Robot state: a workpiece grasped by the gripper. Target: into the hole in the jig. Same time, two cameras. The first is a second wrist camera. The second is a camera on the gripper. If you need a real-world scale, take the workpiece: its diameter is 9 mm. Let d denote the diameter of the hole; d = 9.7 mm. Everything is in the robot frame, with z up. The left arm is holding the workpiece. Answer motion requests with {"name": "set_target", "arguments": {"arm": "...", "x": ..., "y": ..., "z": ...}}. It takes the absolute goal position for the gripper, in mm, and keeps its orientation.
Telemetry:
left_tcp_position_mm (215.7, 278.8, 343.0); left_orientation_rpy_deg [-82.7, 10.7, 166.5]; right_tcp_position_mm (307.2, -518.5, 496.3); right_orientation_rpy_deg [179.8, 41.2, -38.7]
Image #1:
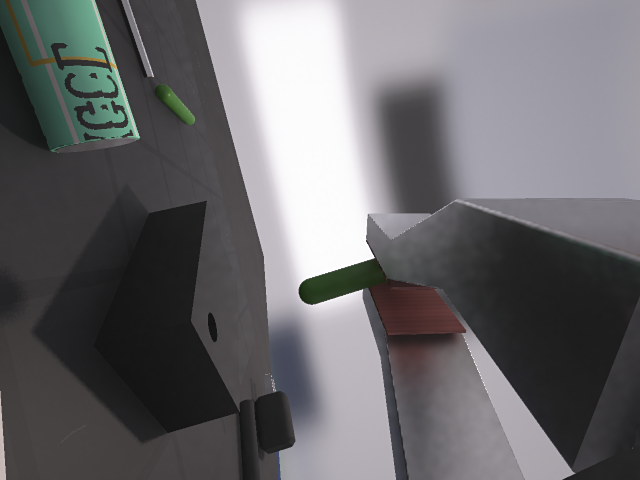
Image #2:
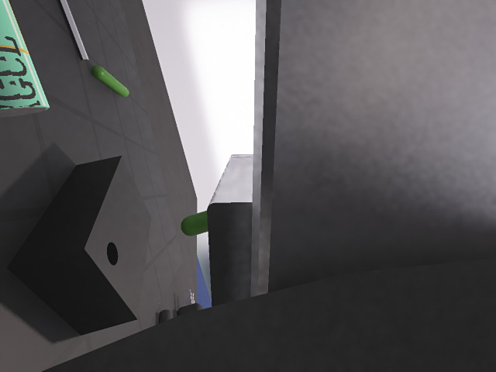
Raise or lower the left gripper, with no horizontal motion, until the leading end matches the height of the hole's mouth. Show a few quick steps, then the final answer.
Now at (215.7, 278.8, 343.0)
Move by (0.0, 0.0, -29.5)
x: 215.7 + 0.0 = 215.7
y: 278.8 + 0.0 = 278.8
z: 343.0 - 29.5 = 313.5
Answer: {"name": "set_target", "arguments": {"arm": "left", "x": 215.7, "y": 278.8, "z": 313.5}}
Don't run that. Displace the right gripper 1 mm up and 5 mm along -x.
{"name": "set_target", "arguments": {"arm": "right", "x": 302.2, "y": -518.5, "z": 497.3}}
